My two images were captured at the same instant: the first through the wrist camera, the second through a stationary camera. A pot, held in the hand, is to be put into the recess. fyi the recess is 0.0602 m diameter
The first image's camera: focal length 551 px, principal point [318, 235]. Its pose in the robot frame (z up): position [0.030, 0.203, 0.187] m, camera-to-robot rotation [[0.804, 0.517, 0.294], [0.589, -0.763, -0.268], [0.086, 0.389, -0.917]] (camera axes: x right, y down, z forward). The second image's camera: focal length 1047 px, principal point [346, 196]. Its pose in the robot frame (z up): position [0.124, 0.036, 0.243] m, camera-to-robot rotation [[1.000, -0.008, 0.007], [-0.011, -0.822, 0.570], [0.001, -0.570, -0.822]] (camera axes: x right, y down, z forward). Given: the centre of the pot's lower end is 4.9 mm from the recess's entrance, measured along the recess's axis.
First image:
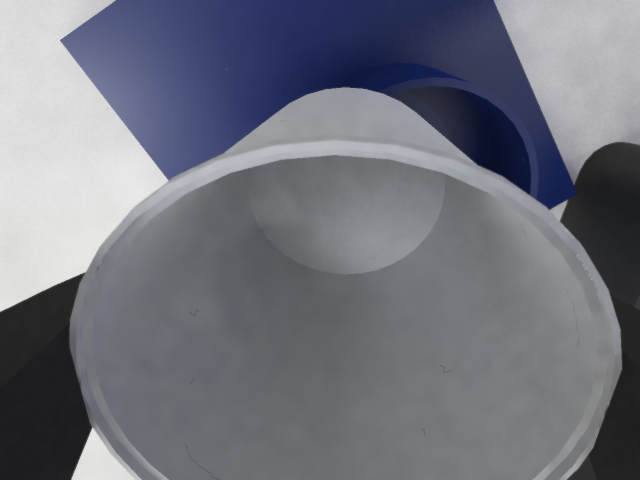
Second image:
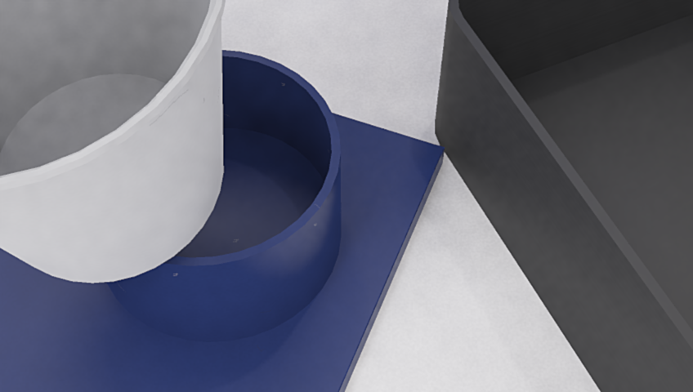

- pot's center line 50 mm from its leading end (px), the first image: [341, 301]
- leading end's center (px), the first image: [345, 189]
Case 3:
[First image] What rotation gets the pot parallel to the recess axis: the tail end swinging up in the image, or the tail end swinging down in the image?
up
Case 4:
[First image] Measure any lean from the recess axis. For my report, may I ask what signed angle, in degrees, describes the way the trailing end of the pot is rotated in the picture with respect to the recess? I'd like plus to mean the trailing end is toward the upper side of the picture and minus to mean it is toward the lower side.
-6°
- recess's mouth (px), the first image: [425, 197]
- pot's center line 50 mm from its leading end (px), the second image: [37, 53]
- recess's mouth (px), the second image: [205, 149]
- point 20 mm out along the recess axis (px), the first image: [446, 223]
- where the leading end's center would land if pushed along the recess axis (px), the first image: [342, 184]
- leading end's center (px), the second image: [107, 172]
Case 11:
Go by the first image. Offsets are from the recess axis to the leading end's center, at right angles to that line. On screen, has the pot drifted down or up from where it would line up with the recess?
Up
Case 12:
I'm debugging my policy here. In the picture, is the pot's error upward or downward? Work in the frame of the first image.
Upward
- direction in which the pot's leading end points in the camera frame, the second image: [0.05, 0.42, 0.91]
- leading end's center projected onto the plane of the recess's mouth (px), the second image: [111, 184]
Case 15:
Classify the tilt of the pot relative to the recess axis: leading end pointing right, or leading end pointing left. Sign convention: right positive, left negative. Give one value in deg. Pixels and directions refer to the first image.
8
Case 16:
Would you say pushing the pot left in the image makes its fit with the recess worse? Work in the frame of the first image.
Yes
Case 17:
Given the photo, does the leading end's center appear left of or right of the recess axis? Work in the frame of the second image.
left
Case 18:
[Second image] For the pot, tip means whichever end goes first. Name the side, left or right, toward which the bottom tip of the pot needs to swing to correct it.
left
